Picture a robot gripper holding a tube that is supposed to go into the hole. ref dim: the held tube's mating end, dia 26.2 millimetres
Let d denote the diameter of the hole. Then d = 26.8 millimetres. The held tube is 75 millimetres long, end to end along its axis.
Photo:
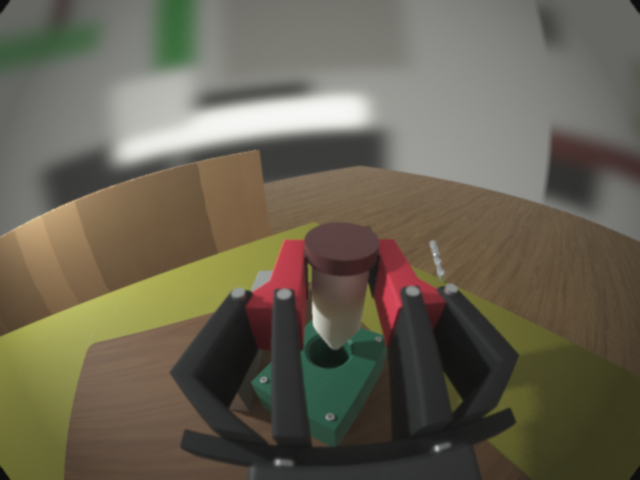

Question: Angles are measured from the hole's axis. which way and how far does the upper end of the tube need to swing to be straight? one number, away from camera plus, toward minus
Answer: +5°
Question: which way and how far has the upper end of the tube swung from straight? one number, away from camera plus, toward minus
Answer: -5°
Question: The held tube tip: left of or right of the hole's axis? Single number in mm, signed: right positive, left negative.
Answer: 3.7
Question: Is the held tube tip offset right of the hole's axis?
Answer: yes
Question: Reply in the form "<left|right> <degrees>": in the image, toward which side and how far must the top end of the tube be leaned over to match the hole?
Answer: left 4
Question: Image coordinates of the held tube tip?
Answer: (335, 345)
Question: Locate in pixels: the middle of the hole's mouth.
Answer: (329, 349)
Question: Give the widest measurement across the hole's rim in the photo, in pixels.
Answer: 44 px
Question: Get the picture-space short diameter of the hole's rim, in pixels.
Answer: 33 px
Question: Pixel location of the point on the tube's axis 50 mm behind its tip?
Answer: (339, 284)
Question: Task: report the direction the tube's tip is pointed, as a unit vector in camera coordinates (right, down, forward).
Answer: [0.00, 0.86, 0.50]
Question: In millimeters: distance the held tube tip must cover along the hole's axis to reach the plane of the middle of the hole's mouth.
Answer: 1.6 mm
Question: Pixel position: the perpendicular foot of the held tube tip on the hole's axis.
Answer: (329, 347)
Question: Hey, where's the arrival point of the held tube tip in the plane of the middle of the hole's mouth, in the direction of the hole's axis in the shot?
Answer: (335, 347)
